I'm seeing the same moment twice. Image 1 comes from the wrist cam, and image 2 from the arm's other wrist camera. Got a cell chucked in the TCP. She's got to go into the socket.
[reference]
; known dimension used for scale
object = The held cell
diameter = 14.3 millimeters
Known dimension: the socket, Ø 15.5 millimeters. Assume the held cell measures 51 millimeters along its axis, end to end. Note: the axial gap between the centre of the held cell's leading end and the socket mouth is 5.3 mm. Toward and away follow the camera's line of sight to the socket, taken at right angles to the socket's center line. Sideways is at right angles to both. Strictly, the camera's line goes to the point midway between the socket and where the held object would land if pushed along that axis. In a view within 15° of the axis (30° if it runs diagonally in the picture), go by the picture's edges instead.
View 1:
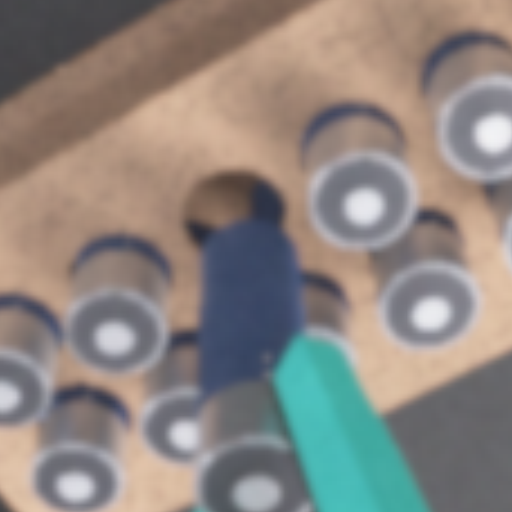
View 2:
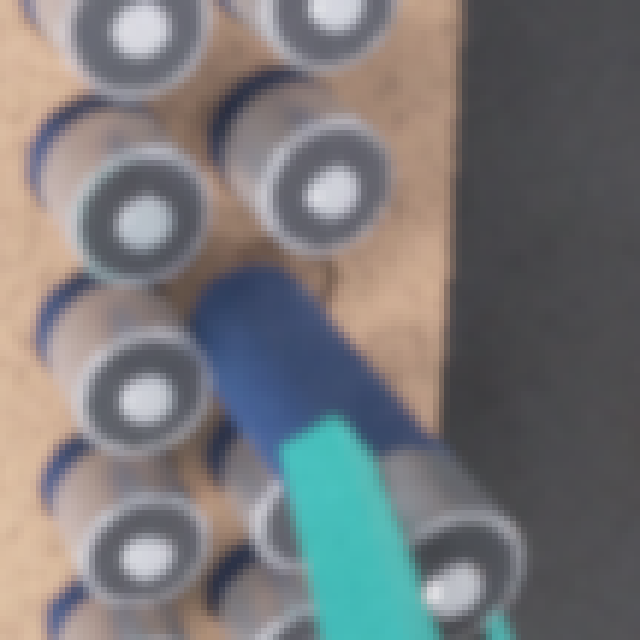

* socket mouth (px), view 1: (234, 216)
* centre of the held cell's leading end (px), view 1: (249, 261)
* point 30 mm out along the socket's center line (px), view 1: (237, 332)
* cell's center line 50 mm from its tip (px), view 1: (256, 489)
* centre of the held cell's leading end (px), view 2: (247, 321)
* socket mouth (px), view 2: (272, 296)
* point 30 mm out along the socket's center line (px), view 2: (383, 432)
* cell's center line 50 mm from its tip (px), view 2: (450, 585)
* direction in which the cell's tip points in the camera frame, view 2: [-0.20, -0.34, 0.92]
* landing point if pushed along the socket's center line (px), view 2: (230, 299)
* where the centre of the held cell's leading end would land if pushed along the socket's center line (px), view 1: (248, 242)
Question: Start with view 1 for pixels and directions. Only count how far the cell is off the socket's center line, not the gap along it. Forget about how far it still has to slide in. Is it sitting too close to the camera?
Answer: No
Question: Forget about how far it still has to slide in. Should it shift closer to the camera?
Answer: Yes
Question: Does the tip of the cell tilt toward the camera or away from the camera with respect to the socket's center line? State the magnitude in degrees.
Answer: 0.0 degrees
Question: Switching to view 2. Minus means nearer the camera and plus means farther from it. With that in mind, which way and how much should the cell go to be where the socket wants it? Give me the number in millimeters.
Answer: +3 mm
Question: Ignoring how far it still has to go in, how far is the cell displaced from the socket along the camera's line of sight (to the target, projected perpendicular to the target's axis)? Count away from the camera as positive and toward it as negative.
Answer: -3 mm
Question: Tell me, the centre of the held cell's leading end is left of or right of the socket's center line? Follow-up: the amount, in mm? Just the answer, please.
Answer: left, 4 mm
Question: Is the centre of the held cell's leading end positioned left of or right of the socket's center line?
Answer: left
